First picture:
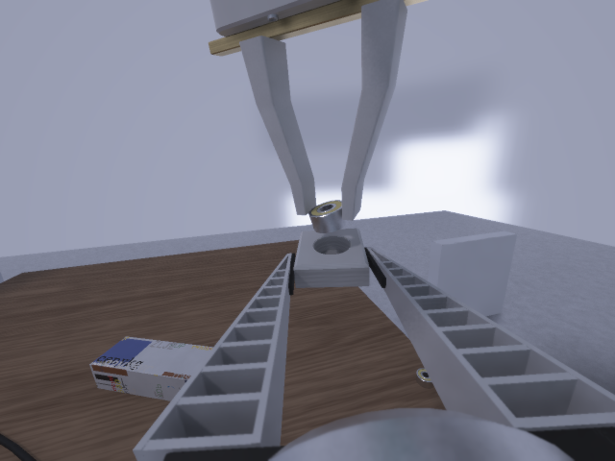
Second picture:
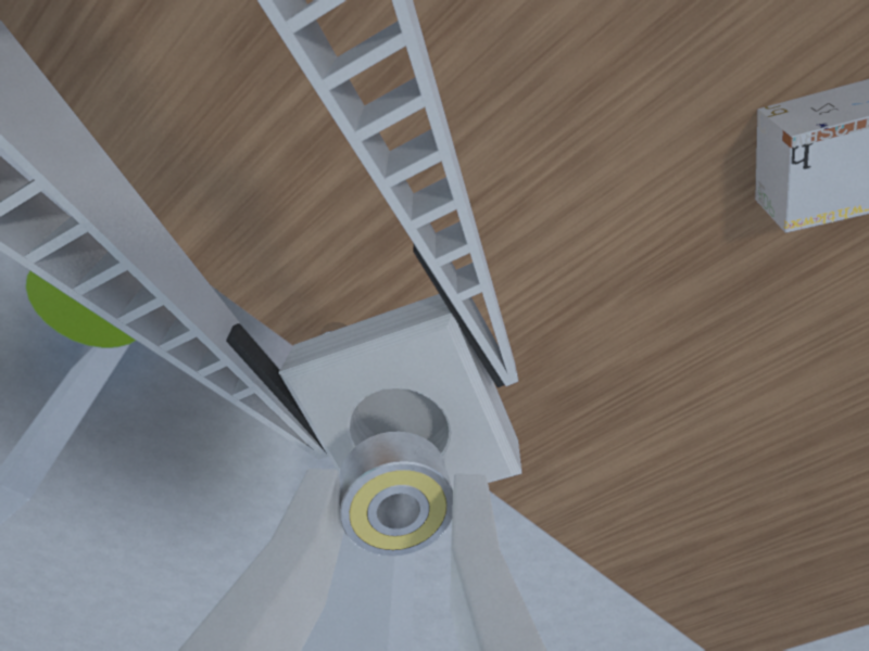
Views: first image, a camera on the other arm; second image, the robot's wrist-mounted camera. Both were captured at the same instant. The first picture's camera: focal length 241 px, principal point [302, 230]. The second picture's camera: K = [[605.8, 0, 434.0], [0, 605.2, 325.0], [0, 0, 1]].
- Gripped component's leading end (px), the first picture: [331, 223]
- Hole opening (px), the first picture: [331, 244]
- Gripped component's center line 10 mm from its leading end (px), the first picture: [327, 210]
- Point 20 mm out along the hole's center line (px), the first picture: [330, 217]
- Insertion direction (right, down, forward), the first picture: [0.10, 0.89, 0.45]
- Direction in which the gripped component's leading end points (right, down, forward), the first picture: [0.32, 0.86, 0.39]
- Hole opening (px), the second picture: [398, 432]
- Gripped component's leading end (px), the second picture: [393, 477]
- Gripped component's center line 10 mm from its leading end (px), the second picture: [397, 506]
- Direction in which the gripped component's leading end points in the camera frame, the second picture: [-0.16, -0.38, 0.91]
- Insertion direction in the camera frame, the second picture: [0.06, -0.44, 0.89]
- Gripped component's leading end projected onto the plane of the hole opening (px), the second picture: [399, 438]
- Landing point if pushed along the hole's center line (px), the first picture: [332, 242]

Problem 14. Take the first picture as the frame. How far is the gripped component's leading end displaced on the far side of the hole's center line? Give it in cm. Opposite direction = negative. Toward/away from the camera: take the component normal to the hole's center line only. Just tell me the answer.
0.19

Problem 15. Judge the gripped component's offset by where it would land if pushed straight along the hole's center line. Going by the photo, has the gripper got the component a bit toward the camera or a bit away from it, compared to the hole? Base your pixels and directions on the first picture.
A bit away from the camera, 1.9 mm.

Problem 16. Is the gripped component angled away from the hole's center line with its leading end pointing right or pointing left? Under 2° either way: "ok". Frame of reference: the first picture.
Right

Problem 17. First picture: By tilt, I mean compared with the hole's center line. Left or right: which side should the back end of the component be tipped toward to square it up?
Right
